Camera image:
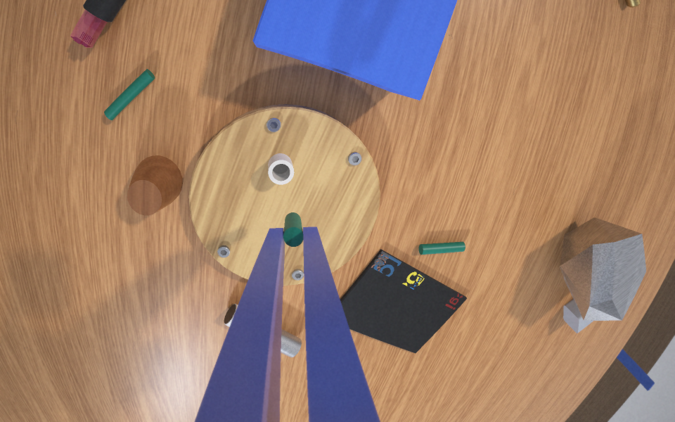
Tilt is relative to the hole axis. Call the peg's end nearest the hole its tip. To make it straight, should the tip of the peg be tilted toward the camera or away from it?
The tip should be tilted 16° toward the camera.
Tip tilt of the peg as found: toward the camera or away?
As found, the tip is tilted 16° away from the camera.
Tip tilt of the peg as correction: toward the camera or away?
As correction, the tip should be tilted 16° toward the camera.
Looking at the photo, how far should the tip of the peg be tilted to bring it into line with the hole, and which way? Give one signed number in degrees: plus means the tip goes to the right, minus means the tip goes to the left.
-2°
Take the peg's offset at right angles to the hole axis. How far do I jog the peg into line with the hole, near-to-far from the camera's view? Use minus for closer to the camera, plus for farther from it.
-14 mm
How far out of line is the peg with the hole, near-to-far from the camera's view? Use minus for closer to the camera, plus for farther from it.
+14 mm
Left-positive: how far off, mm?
-2 mm
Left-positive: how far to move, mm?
2 mm
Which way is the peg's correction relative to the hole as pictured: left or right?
Left
